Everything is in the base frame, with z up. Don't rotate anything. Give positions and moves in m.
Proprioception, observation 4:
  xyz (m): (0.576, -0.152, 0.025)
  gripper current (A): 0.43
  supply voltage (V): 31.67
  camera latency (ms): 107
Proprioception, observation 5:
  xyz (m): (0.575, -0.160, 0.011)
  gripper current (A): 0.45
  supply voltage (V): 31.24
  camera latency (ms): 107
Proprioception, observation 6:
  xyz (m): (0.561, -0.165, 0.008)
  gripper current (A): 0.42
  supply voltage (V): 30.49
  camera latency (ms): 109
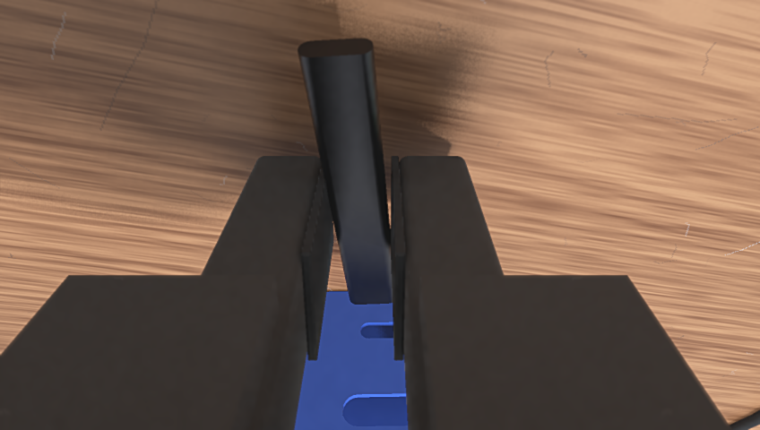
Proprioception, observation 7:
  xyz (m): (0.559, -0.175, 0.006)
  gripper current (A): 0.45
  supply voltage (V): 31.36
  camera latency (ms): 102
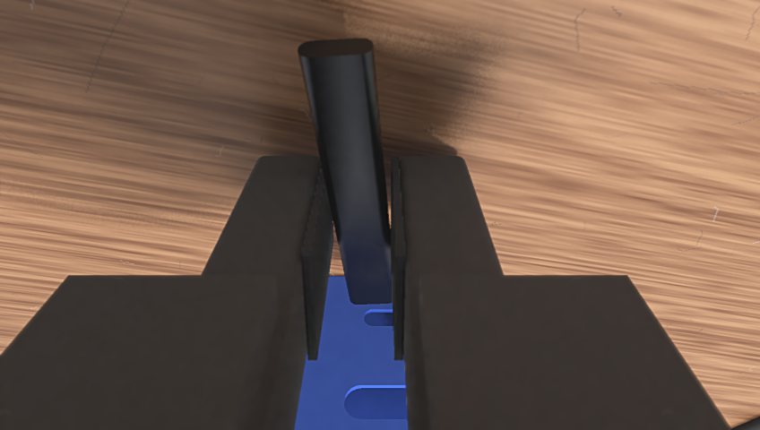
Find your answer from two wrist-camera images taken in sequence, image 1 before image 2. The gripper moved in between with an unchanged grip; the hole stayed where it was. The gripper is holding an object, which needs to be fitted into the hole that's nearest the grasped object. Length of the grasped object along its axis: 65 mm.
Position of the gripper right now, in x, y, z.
(0.559, -0.175, 0.006)
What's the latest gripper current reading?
0.45 A
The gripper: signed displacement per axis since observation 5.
(-0.016, -0.015, -0.005)
